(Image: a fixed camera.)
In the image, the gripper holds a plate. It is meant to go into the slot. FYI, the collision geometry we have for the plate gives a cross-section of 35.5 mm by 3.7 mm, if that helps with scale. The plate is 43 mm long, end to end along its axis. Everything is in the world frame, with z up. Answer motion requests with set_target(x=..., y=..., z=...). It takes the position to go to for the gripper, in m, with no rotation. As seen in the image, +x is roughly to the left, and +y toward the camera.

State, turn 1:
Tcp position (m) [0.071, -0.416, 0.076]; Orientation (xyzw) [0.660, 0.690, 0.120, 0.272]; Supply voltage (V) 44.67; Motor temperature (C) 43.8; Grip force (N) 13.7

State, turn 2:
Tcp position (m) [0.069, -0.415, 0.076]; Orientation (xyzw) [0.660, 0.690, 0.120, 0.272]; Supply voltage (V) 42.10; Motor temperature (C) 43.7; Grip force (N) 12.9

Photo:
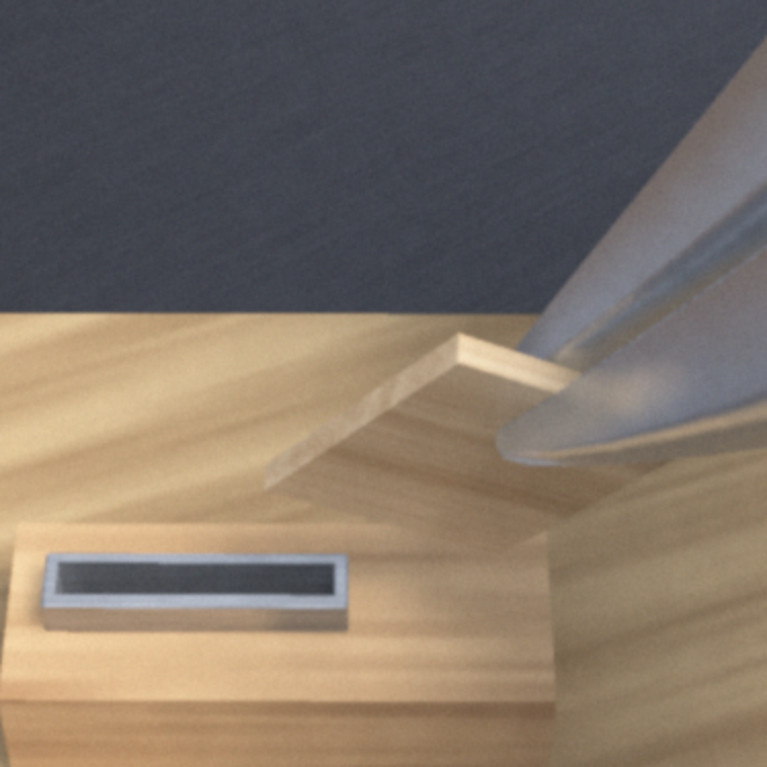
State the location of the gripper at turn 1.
[0.071, -0.416, 0.076]
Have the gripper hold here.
set_target(x=0.069, y=-0.415, z=0.076)
